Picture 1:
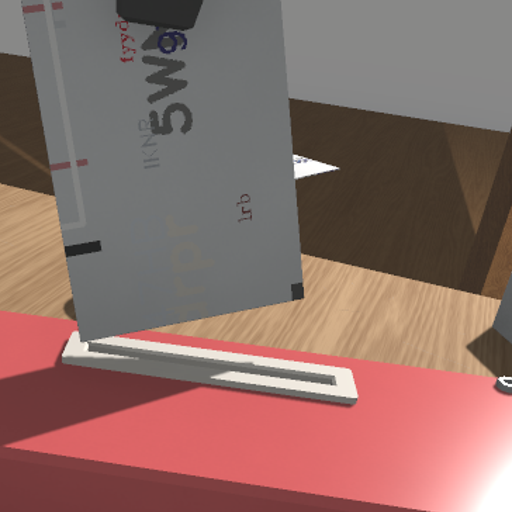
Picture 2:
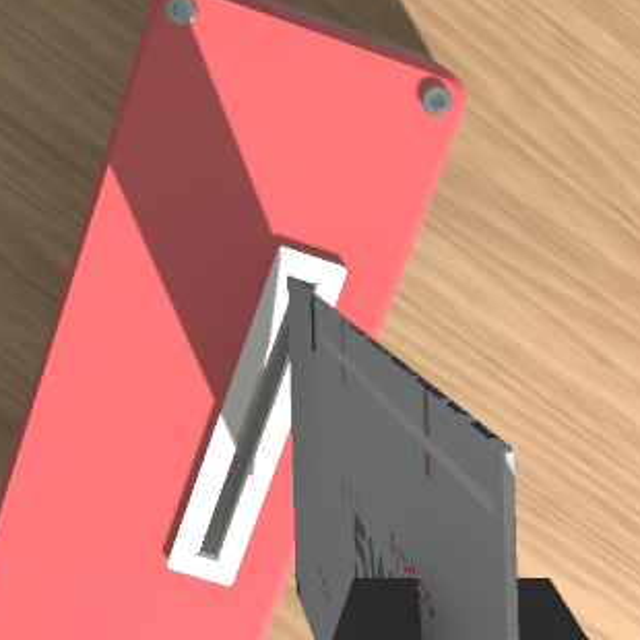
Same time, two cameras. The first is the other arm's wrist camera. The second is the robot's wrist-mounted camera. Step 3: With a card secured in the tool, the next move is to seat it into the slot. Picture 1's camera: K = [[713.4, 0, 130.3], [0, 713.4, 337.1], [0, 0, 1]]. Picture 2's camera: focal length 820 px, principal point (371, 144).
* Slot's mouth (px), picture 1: (208, 363)
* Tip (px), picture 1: (194, 319)
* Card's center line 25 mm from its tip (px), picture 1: (181, 212)
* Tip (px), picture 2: (293, 432)
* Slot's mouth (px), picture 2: (254, 422)
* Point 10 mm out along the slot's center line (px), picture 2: (248, 452)
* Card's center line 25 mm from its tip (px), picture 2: (326, 490)
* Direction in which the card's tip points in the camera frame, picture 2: [-0.28, 0.01, 0.96]
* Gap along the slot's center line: 0.72 cm
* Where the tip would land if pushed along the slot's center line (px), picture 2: (296, 411)
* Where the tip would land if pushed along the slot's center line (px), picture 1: (191, 346)
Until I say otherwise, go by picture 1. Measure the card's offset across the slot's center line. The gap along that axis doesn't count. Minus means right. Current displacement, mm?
4.5 mm
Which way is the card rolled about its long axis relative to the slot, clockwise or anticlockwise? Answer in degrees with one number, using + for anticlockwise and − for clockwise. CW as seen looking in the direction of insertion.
19.8
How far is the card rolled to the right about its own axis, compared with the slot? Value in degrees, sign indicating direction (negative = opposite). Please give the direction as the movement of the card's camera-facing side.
19.8
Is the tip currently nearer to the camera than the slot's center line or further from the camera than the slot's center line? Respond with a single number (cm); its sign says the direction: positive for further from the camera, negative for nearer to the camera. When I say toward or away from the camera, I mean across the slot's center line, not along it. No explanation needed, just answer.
0.64
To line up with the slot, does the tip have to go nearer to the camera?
Yes
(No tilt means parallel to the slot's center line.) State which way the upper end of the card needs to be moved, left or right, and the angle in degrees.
Right, 14.5 degrees
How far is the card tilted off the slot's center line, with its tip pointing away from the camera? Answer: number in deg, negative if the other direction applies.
-10.2
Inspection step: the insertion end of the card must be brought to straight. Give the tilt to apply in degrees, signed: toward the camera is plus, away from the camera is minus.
-10.2°
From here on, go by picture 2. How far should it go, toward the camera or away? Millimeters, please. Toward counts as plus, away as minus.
-3.3 mm
